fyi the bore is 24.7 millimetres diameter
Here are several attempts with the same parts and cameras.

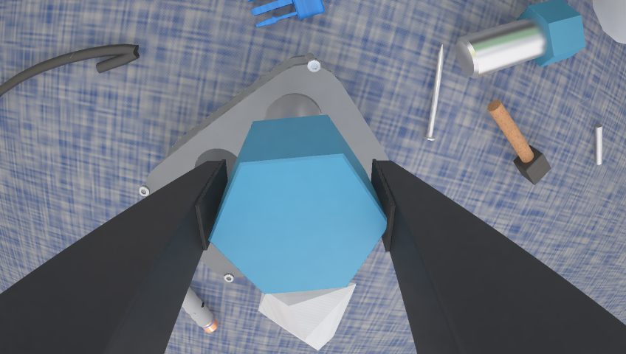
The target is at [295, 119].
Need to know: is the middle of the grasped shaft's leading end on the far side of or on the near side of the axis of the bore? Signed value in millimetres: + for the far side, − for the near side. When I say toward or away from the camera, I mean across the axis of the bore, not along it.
-2.6

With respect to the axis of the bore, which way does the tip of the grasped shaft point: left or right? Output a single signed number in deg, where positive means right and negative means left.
0

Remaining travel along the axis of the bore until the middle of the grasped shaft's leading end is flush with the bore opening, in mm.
13.3 mm

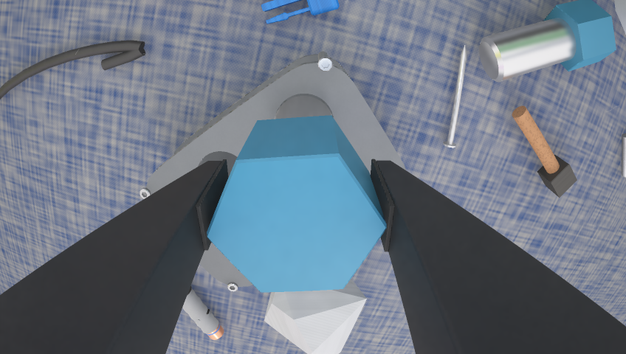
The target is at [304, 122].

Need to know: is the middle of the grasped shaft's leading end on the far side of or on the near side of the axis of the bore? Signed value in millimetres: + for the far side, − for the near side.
0.1

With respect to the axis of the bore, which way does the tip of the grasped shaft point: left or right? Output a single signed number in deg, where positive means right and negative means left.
0

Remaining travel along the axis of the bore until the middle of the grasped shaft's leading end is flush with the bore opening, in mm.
1.7 mm

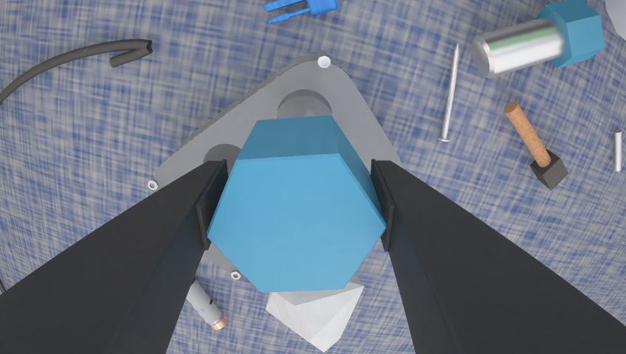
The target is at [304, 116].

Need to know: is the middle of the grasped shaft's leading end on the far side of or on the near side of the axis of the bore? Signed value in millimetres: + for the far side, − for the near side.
0.0

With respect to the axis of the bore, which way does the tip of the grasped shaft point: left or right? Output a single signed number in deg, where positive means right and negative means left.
0

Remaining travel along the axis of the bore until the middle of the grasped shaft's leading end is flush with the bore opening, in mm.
11.7 mm

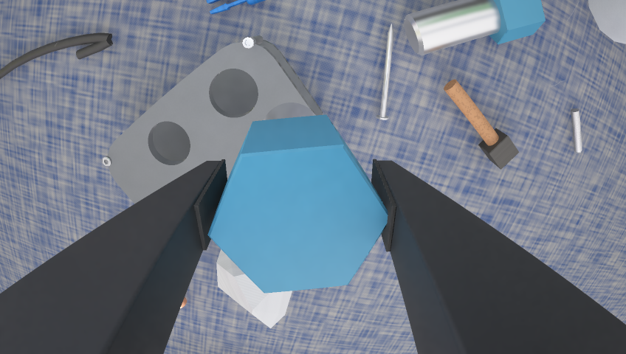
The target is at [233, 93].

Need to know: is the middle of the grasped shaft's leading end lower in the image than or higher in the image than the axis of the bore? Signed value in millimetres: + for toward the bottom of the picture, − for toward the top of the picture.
11.3

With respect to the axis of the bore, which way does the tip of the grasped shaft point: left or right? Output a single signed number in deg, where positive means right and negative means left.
-4

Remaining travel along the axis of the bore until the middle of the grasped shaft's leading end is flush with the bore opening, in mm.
27.1 mm

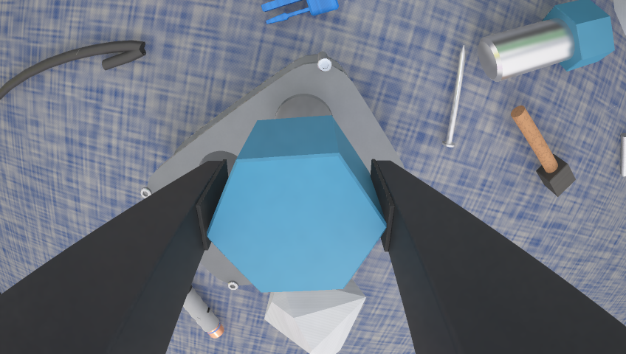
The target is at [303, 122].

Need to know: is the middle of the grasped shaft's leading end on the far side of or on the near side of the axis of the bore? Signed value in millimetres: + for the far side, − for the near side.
0.0

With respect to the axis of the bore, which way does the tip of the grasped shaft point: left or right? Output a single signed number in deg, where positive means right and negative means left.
0

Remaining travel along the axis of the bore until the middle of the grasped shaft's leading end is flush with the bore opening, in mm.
2.9 mm

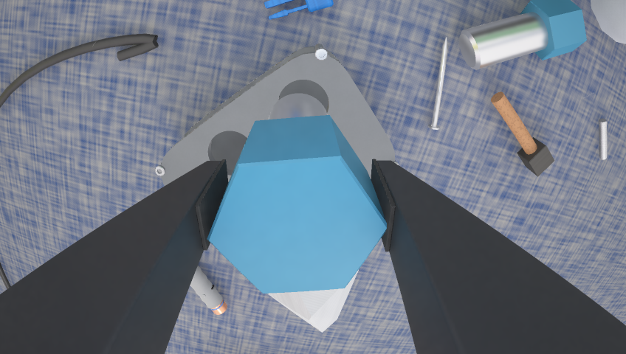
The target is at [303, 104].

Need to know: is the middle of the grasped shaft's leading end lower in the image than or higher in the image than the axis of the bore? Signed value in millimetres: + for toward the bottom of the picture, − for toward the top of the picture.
0.7

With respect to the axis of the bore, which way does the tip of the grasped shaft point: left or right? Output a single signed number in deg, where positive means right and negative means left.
-1

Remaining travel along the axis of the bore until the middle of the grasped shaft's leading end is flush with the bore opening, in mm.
Hard to tell when looking along the axis: about 14 to 32 mm. A side view would settle it.

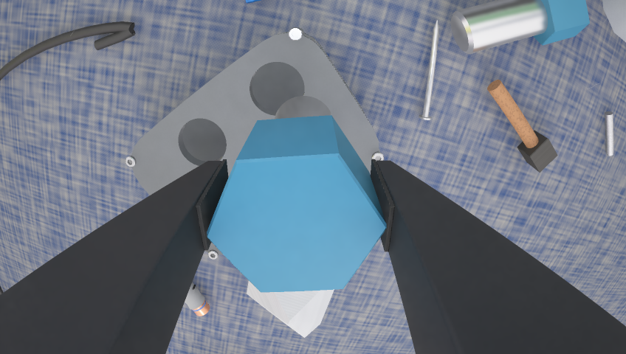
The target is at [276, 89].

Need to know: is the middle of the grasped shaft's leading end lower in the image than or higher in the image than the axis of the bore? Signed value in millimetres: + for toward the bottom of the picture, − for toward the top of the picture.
11.9

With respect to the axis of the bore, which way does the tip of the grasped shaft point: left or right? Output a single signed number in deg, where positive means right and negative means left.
0

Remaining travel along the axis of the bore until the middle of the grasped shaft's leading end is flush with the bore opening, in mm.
Hard to tell when looking along the axis: about 3 to 20 mm. A side view would settle it.
